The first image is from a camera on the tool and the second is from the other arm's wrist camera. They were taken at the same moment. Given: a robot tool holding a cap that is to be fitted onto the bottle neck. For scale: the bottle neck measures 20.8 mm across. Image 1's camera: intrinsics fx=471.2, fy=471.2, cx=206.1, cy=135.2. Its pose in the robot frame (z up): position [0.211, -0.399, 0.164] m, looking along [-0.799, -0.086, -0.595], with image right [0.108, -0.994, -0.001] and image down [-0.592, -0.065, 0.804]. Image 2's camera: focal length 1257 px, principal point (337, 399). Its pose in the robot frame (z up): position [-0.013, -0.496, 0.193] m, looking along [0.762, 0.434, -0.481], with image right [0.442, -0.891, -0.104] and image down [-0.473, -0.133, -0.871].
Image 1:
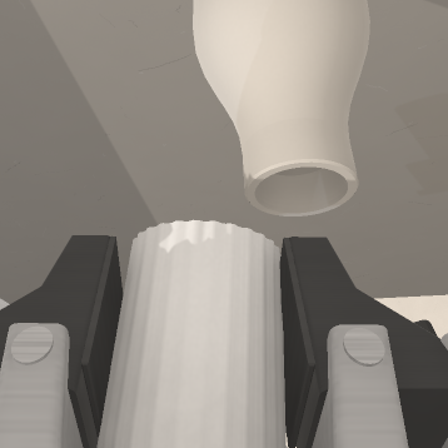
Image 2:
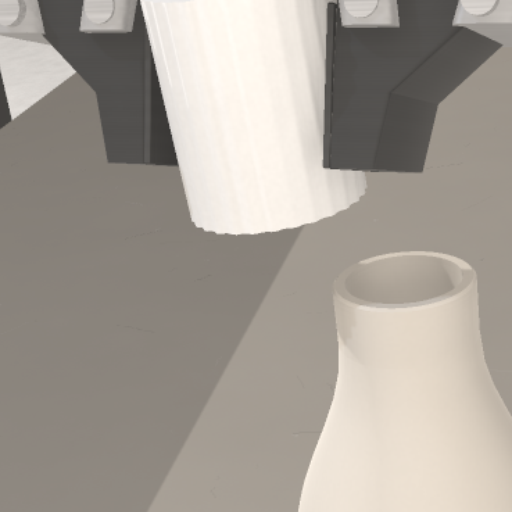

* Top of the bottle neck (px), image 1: (300, 191)
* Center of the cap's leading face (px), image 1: (206, 253)
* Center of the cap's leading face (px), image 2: (278, 200)
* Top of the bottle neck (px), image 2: (403, 278)
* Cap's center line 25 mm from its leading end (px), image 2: (243, 24)
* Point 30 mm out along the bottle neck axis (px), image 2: (386, 70)
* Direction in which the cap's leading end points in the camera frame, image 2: [0.17, 0.87, 0.46]
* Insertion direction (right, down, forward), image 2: [0.10, 0.87, 0.48]
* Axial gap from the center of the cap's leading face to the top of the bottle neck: 11.6 mm
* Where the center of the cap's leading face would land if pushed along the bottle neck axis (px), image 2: (288, 275)
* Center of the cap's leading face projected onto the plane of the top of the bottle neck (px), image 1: (206, 194)
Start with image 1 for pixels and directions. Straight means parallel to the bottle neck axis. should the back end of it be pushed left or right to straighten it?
right
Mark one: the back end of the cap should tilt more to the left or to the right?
right
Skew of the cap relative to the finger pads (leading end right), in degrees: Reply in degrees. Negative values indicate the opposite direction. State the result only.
+4
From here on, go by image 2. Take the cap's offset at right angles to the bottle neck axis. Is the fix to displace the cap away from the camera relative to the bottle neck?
No
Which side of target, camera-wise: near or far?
Far.
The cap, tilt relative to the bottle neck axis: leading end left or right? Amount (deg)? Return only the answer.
Right, 4°
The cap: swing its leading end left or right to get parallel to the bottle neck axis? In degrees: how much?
Left, 4°
